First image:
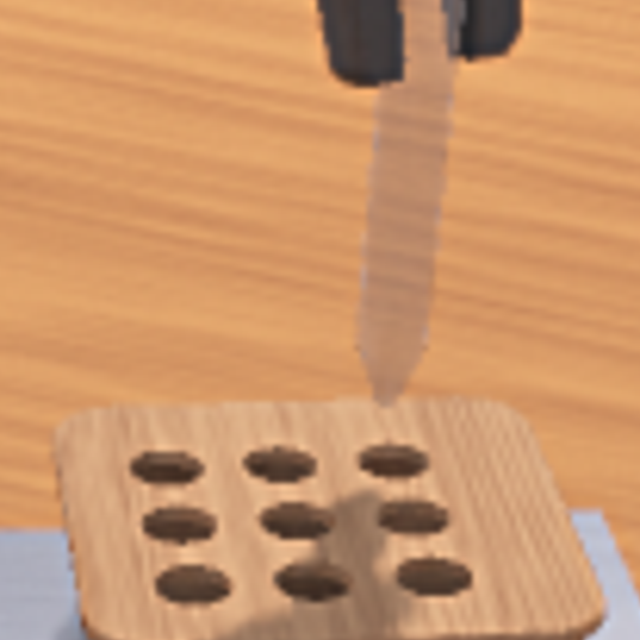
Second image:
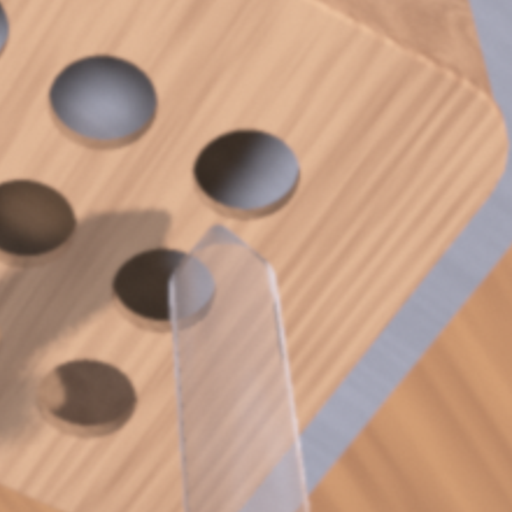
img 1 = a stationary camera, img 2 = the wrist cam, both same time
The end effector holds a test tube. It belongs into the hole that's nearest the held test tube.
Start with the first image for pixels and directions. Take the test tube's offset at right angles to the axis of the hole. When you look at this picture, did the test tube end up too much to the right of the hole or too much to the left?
left
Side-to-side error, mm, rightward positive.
-1.5 mm
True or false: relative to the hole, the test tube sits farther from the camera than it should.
False
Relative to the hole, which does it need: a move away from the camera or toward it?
away
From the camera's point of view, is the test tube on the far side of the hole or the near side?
The near side
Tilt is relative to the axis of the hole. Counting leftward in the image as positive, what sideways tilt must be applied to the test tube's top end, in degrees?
2°
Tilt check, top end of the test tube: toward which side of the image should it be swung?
Left
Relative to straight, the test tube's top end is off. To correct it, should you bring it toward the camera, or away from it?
toward
